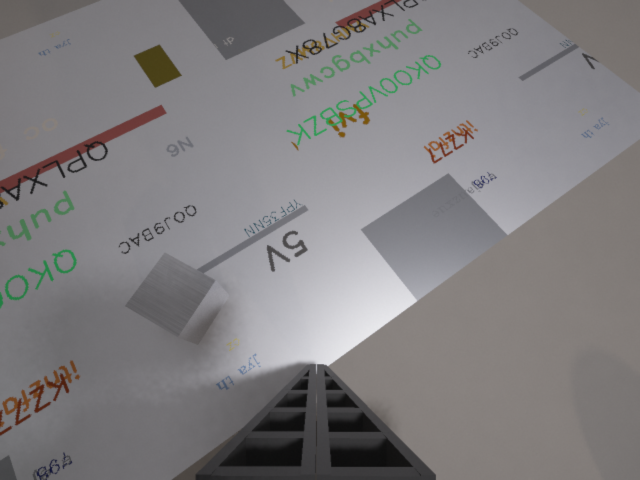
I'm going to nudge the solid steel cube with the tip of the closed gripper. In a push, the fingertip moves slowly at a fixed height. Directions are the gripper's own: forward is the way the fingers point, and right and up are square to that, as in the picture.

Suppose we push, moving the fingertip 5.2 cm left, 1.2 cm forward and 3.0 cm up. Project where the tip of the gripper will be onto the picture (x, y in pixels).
(200, 298)

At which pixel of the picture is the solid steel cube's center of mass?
(181, 300)

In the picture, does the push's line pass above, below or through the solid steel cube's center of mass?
Above it

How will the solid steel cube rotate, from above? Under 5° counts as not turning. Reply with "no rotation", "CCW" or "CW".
CCW

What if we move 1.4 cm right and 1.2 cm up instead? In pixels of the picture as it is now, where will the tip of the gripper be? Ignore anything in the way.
(351, 348)

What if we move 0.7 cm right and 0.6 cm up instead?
(333, 362)

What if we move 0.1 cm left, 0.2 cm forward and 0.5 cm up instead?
(315, 364)

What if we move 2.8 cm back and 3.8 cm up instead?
(317, 295)
